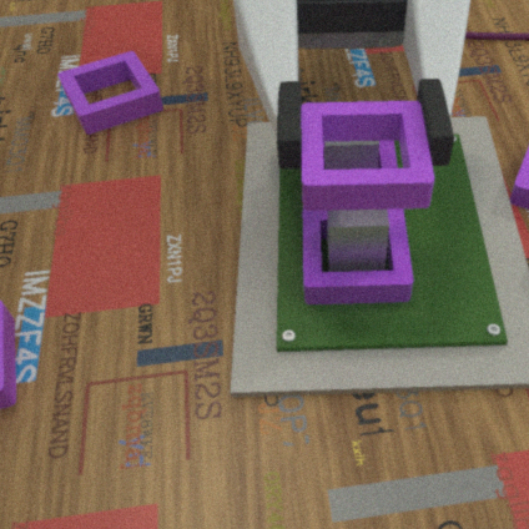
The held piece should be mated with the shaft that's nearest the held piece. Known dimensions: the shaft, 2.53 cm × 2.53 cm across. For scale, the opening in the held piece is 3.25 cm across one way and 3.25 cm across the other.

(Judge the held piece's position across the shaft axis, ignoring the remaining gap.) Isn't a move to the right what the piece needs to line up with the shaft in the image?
No
